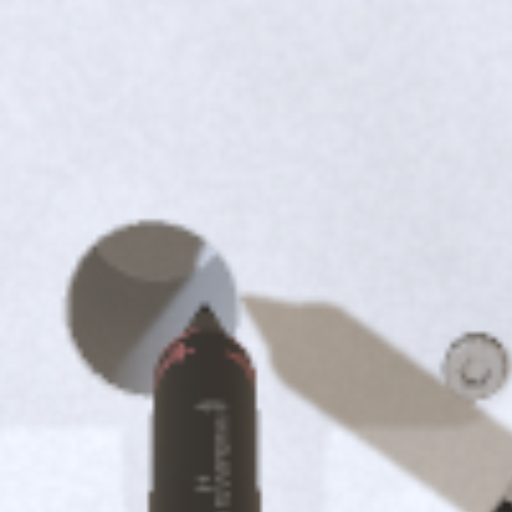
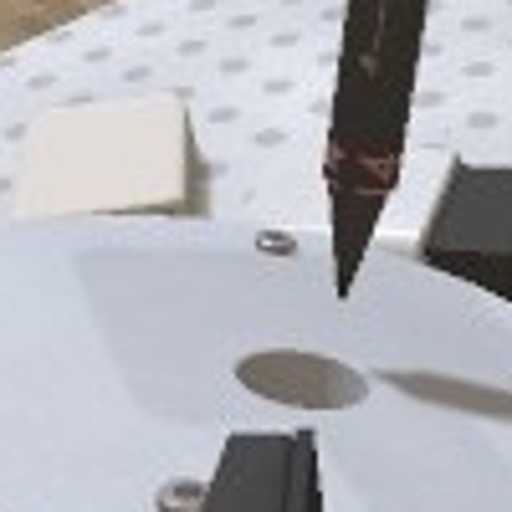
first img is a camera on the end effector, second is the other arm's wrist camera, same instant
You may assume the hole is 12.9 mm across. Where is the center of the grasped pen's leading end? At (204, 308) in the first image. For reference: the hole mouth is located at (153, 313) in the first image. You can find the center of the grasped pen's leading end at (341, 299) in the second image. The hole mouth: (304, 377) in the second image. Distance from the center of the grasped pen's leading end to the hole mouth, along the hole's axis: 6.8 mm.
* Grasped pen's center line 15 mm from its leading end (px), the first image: (204, 401)
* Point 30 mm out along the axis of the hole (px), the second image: (349, 66)
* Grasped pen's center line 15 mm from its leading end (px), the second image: (364, 149)
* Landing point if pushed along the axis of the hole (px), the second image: (331, 362)
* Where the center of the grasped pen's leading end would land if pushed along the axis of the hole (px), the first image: (204, 269)

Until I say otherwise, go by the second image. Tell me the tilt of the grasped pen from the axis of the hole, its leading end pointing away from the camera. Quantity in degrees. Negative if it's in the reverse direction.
0

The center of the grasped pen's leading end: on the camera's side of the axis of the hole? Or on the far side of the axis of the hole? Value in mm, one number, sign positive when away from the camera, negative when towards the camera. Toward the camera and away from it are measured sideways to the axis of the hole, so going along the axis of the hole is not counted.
4

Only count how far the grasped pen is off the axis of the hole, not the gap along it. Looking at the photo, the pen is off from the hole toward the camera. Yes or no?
No
